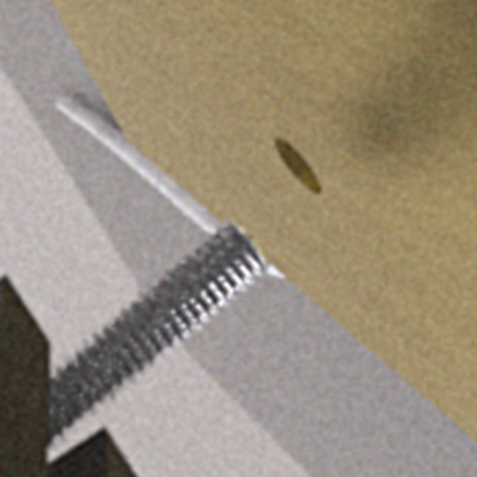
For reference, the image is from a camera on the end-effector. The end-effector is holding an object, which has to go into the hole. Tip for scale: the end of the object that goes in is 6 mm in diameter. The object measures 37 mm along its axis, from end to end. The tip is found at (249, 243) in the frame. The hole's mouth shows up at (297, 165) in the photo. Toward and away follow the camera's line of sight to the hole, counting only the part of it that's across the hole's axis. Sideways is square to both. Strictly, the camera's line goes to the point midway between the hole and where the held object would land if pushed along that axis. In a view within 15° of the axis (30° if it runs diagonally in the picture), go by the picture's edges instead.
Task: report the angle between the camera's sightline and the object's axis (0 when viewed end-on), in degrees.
78 deg
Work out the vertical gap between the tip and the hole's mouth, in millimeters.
7 mm
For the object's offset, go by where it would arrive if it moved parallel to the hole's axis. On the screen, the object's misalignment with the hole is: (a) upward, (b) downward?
(b) downward
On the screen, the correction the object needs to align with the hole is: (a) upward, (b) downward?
(a) upward
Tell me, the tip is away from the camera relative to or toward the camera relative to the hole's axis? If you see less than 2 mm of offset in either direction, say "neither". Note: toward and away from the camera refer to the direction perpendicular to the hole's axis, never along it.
Away
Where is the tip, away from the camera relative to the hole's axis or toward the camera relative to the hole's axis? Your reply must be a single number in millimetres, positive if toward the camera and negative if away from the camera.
-4
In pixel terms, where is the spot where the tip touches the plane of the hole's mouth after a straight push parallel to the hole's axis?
(307, 194)
